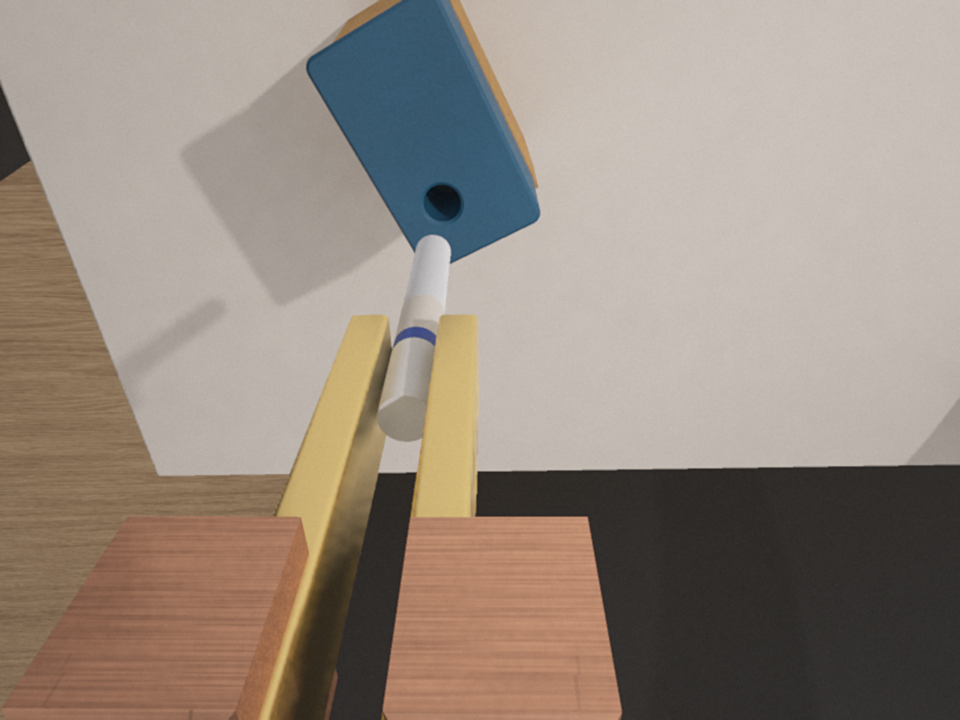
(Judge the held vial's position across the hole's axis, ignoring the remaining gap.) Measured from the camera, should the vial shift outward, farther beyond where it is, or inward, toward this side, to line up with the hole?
Inward
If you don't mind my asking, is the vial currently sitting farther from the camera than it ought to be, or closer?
farther
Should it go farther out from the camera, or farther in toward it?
Farther in toward the camera, 1.6 mm.
